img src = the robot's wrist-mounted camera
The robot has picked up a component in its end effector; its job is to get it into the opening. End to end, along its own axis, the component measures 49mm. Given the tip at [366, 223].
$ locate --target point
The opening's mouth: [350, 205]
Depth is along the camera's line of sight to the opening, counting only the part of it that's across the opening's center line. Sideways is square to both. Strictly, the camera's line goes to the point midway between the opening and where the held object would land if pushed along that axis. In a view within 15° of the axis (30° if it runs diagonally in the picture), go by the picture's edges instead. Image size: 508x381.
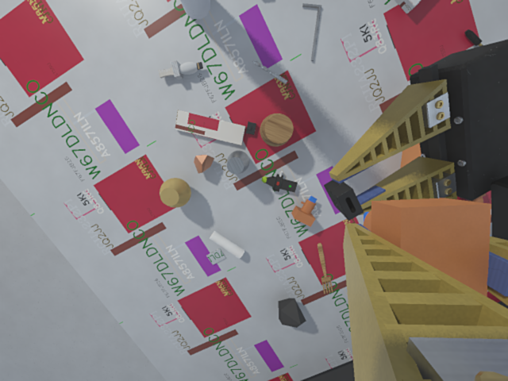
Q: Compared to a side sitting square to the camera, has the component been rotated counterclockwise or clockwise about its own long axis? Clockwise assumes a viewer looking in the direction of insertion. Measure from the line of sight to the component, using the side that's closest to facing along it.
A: counterclockwise

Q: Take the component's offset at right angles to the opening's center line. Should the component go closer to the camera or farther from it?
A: Farther

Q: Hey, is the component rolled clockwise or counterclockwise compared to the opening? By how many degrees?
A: clockwise, 31°

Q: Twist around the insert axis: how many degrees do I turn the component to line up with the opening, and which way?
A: 31°, counterclockwise

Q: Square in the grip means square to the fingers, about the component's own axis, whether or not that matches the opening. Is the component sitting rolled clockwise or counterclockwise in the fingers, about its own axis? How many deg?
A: counterclockwise, 3°

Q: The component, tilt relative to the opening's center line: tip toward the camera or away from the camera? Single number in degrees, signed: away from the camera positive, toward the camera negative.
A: 16

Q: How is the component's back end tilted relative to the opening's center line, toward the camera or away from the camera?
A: toward

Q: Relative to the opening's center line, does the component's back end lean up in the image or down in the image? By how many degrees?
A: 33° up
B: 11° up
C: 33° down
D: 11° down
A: B

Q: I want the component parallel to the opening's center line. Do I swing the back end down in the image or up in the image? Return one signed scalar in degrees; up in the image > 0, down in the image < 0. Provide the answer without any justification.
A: -11

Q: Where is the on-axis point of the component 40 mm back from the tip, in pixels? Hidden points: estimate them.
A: [423, 248]

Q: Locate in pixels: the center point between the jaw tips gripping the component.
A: [392, 235]

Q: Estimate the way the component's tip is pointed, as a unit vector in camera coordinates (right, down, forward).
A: [-0.02, -0.08, 1.00]

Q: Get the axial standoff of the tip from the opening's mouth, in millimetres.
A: 30.6 mm

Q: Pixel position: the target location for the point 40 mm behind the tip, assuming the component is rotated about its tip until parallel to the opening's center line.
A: [424, 278]

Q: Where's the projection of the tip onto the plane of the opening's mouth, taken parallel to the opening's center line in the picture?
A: [340, 200]
